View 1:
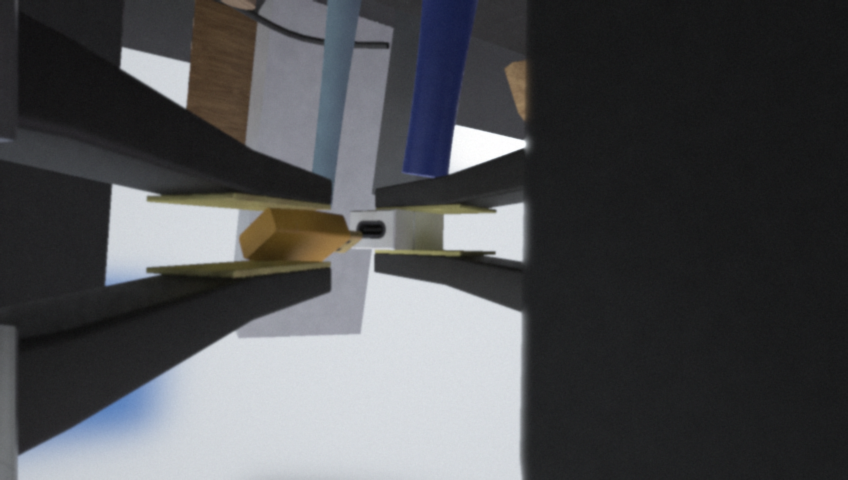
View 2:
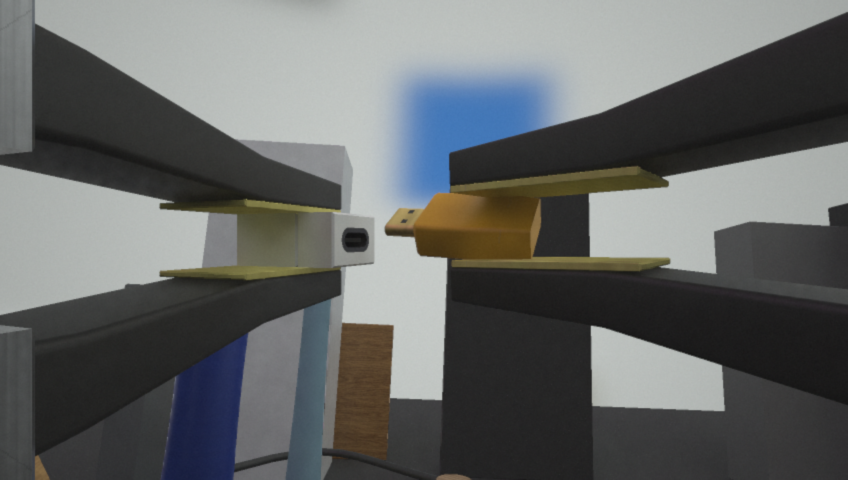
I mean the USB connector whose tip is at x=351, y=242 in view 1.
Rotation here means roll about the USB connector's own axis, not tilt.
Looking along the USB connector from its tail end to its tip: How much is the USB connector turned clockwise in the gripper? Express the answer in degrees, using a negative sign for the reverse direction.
-31

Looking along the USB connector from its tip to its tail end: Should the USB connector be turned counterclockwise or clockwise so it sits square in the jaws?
Counterclockwise

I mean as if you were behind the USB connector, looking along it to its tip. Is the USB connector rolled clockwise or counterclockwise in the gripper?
Counterclockwise

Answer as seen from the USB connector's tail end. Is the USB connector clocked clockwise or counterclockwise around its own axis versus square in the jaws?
Counterclockwise

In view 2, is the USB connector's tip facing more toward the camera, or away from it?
Away
